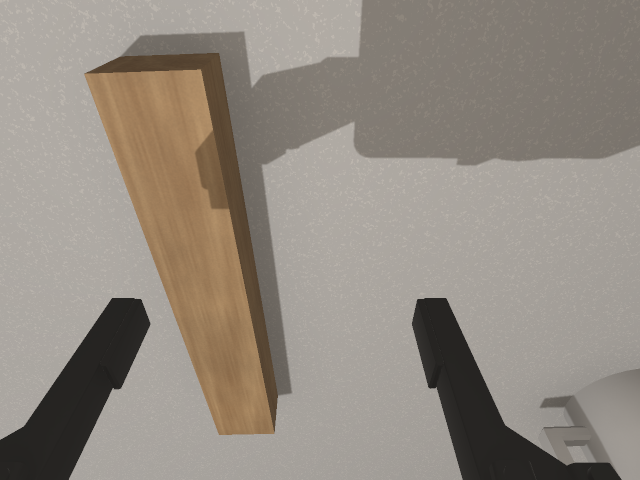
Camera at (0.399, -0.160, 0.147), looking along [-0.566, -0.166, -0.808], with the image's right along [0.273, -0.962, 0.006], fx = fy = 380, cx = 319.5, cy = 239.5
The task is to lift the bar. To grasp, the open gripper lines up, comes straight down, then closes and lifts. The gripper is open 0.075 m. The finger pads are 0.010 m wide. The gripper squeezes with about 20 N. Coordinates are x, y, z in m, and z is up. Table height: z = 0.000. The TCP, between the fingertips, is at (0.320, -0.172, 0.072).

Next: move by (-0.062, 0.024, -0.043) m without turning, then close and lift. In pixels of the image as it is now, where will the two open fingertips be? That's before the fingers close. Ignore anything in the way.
(124, 324) and (289, 324)

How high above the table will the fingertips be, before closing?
0.029 m

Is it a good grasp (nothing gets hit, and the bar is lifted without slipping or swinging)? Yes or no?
No
